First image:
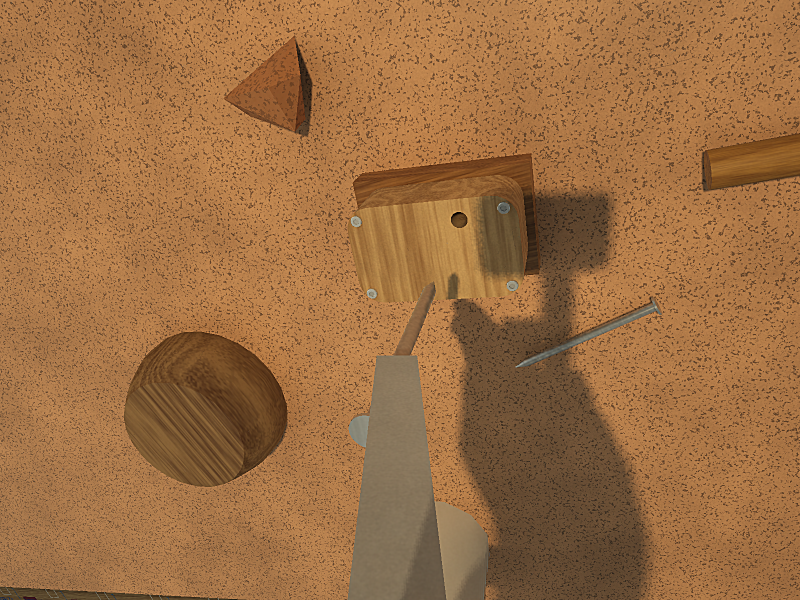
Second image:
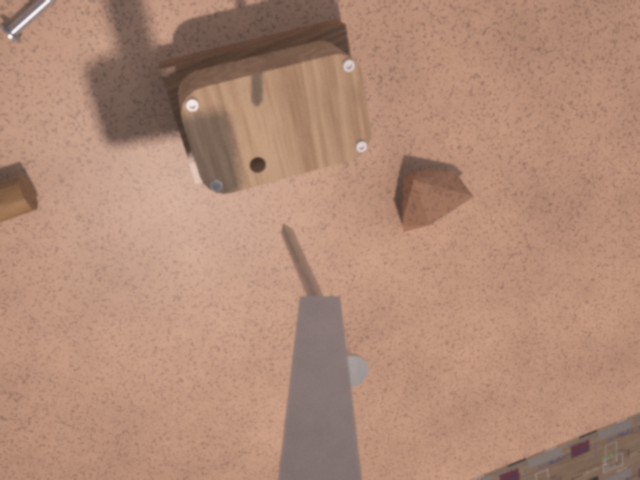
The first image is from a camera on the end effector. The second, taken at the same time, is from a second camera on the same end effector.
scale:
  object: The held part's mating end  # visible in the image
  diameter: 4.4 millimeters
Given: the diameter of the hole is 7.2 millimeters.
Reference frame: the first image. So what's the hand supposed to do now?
It's lined up and straight, so guide it straight in.
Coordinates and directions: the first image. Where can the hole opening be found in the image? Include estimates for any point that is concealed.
[459, 220]
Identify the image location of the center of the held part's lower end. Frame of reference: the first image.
[433, 282]
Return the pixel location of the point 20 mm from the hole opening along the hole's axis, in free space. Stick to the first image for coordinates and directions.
[451, 237]
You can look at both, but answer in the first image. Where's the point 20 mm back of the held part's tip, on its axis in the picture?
[421, 310]
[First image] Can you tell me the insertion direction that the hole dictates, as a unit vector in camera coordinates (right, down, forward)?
[0.24, -0.46, 0.85]
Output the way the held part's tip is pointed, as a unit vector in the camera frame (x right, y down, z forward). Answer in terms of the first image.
[0.24, -0.46, 0.85]
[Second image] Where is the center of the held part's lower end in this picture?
[283, 224]
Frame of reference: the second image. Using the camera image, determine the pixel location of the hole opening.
[257, 165]
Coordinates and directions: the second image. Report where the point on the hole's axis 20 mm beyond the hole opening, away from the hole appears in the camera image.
[265, 183]
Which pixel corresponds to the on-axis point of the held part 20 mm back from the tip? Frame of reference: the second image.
[295, 251]
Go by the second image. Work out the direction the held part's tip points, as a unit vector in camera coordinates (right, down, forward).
[-0.24, -0.46, 0.86]
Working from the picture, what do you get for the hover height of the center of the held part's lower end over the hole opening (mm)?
58.5
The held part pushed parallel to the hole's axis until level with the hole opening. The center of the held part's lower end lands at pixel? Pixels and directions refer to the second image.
[257, 163]
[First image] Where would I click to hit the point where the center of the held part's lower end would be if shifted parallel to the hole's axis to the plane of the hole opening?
[459, 221]
